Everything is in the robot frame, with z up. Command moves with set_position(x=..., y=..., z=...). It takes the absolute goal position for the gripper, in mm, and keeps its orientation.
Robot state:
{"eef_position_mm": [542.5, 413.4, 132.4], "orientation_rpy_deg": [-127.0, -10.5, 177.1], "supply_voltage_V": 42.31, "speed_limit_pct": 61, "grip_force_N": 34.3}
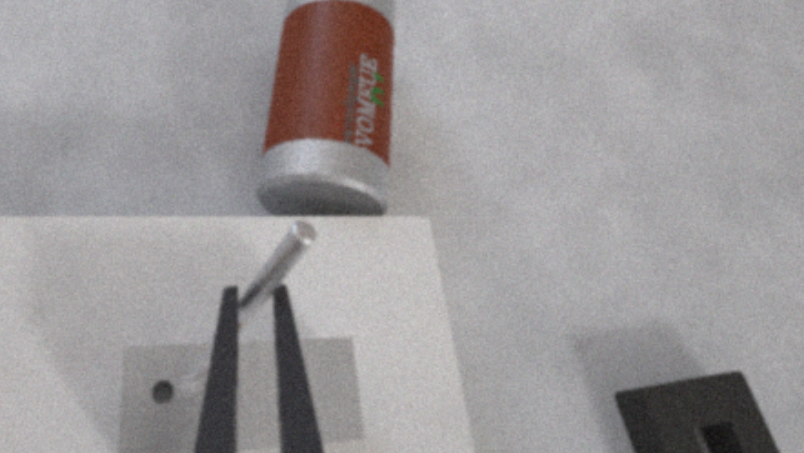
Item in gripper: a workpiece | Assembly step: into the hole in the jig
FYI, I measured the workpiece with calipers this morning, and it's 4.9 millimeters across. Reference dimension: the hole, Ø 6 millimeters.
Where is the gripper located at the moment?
[542.5, 413.4, 132.4]
